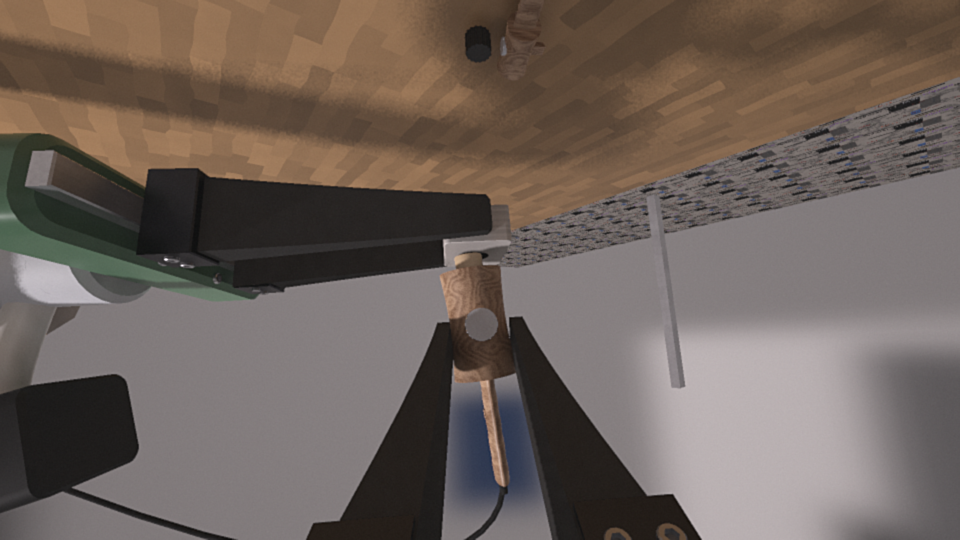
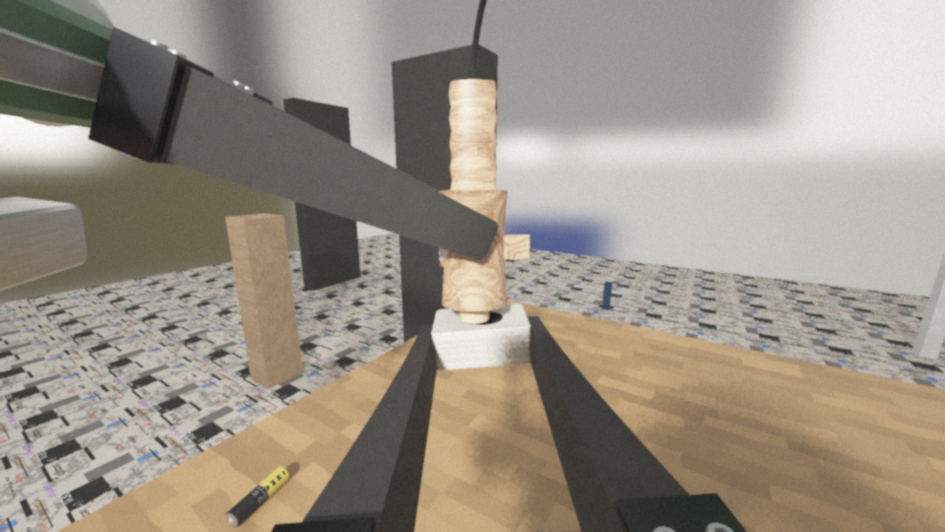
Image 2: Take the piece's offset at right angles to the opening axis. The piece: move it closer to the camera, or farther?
Farther

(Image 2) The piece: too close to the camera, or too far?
Too close

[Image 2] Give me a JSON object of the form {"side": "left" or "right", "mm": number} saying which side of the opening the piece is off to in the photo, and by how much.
{"side": "left", "mm": 4.7}

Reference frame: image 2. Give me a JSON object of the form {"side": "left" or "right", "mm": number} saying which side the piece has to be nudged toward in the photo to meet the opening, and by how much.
{"side": "right", "mm": 4.7}

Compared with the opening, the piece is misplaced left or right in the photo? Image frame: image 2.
Left

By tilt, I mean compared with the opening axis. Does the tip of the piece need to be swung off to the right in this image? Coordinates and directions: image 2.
Yes.

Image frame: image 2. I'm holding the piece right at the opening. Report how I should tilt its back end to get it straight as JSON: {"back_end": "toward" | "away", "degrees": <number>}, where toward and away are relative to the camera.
{"back_end": "toward", "degrees": 5.1}
